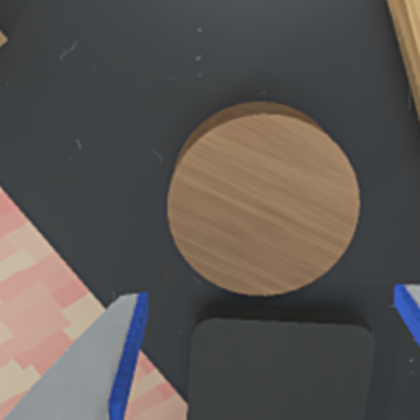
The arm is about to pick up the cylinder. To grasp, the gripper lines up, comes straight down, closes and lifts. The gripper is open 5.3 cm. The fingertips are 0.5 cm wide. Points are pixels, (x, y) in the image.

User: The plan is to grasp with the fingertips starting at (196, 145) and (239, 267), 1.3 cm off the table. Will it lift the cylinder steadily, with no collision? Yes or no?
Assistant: No
